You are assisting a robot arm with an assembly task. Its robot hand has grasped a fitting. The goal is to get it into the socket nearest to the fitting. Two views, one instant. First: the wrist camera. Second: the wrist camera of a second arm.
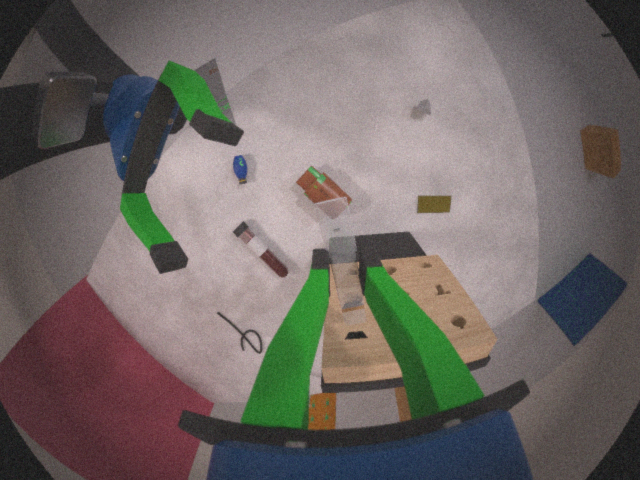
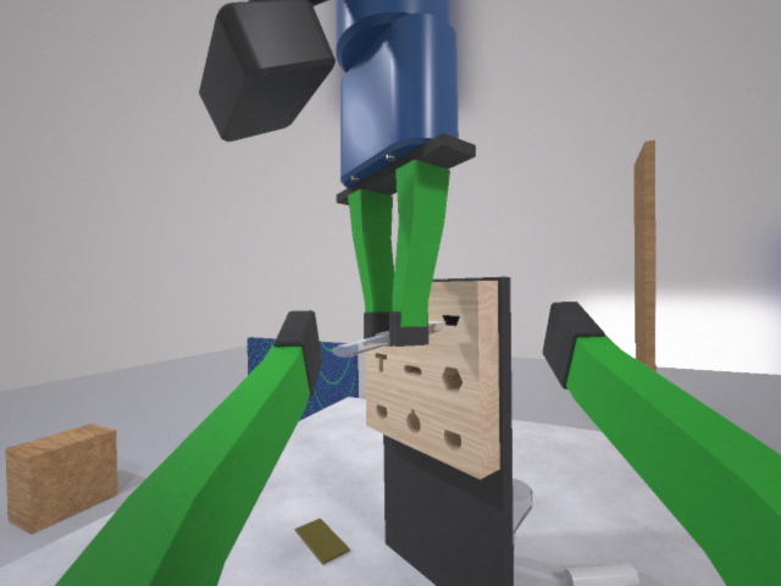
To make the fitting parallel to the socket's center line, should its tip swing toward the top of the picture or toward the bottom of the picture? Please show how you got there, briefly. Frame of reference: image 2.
Tip at (439, 325)
50 mm back along its center line: (379, 341)
If it were straight, that would be at (371, 332)
The difference has a component of 9.6 px toward the bottom of the picture
At about 2.0 px/mm, that's 9.6 / 2.0 = 4.8 mm
Its rear end leans asin(4.8 / 50) = 6° that way, so its tip points toward the top of the picture
=> Down
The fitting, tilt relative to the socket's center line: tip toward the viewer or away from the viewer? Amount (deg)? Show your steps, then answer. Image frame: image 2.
If it were straight, the fitting would be seen about 44° from end-on
It's seen about 38° from end-on
Its rear end leans 44 - 38 = 6° toward the viewer, so its tip points away from the viewer
=> Away, 6°
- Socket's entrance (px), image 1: (356, 335)
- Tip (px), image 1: (355, 321)
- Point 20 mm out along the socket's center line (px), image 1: (355, 312)
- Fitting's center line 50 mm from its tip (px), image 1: (340, 246)
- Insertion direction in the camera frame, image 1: [0.11, 0.90, 0.41]
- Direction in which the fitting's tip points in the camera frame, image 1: [0.23, 0.92, 0.32]
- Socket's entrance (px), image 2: (450, 320)
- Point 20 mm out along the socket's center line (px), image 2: (427, 323)
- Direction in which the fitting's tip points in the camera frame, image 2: [0.69, -0.10, 0.72]
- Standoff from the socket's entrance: 10.4 mm
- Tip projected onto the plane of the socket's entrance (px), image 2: (450, 323)
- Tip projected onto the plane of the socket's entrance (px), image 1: (355, 332)
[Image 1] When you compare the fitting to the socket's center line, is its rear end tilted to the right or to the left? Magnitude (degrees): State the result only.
Left, 7°
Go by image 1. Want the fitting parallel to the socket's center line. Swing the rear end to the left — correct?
No
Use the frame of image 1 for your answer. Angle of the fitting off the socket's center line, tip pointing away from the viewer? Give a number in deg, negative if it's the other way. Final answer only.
-4
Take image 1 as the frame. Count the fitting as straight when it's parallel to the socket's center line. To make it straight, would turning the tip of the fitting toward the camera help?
No
